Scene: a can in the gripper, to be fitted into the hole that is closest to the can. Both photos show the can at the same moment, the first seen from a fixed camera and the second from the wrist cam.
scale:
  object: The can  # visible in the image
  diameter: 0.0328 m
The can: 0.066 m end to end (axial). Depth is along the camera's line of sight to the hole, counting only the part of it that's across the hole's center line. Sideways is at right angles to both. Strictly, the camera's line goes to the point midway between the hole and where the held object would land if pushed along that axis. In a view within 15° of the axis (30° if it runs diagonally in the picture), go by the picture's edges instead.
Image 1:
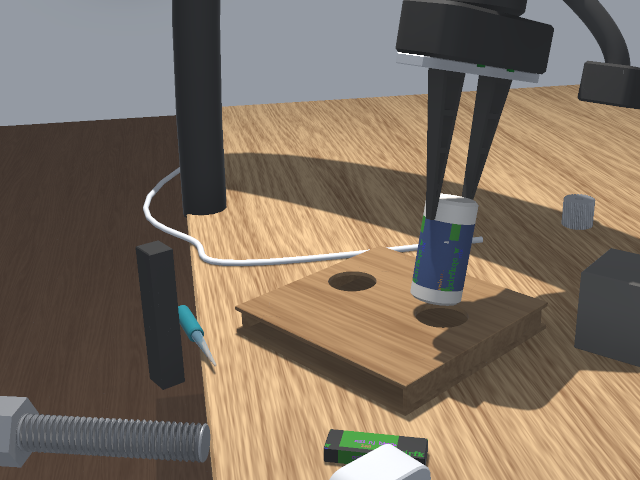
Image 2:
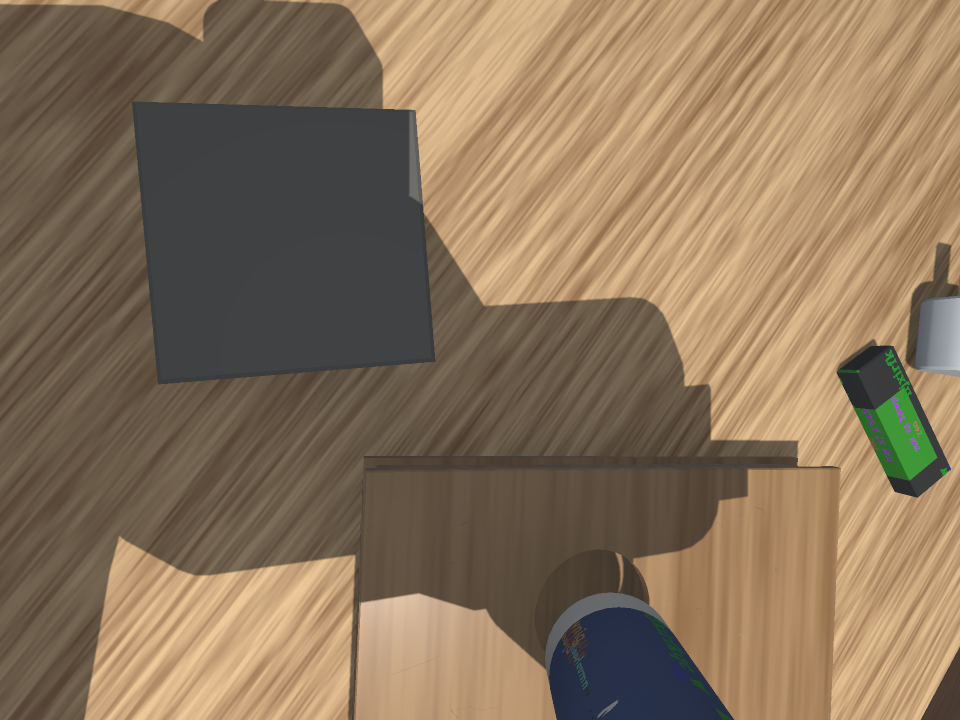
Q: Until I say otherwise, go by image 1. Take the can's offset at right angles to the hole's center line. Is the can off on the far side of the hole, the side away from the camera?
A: Yes
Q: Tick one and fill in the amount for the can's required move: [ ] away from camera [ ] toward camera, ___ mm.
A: Toward camera, 4 mm
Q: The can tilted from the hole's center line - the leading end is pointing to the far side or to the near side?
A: near side
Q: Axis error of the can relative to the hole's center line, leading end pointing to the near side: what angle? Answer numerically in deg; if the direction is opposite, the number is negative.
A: 11
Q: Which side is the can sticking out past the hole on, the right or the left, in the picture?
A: left
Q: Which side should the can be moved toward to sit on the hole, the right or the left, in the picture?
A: right
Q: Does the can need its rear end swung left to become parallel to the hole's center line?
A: yes
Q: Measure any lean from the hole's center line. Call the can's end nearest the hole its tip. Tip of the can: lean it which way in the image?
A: Right
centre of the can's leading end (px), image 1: x=435, y=298
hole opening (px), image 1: x=441, y=315
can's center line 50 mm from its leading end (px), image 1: x=448, y=223
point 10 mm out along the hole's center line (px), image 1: x=442, y=301
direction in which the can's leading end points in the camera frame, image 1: [-0.14, 0.97, 0.21]
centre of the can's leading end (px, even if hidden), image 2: x=608, y=653
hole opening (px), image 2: x=593, y=611
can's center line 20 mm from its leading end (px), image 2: x=631, y=705
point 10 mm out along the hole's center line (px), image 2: x=611, y=630
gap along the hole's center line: 10 mm
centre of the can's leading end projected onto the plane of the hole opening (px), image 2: x=591, y=633
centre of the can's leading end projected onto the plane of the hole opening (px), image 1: x=434, y=312
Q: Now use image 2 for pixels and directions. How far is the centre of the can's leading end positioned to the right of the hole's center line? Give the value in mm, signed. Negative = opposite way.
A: -4
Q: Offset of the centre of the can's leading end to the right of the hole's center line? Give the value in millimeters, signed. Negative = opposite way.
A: -4
